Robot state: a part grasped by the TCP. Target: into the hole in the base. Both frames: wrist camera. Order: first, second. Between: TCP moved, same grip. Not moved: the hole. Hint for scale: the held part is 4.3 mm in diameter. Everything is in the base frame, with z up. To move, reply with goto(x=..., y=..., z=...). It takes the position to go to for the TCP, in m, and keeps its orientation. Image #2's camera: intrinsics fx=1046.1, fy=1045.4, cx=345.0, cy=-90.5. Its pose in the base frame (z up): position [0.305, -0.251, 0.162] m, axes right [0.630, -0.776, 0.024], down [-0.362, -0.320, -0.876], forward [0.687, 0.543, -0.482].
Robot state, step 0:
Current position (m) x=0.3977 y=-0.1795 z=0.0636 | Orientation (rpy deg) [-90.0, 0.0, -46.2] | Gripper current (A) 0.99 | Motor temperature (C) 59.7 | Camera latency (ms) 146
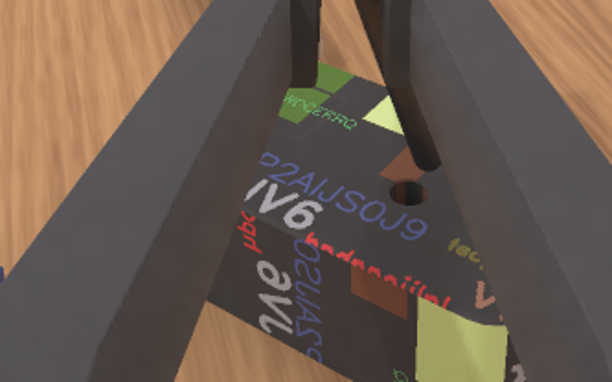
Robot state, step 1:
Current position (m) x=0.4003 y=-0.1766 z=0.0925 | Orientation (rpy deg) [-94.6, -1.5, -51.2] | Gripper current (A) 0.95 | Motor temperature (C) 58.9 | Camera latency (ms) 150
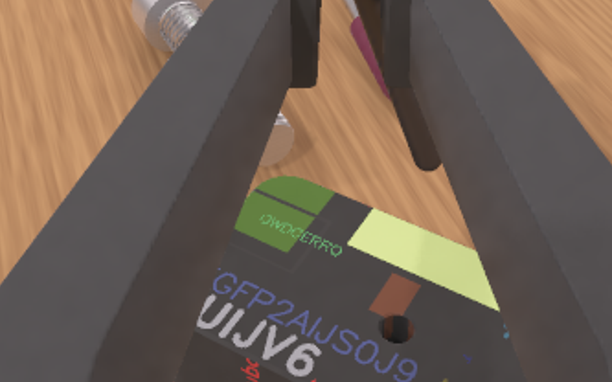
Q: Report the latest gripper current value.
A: 0.95 A

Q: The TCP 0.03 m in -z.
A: goto(x=0.4003, y=-0.1766, z=0.0625)
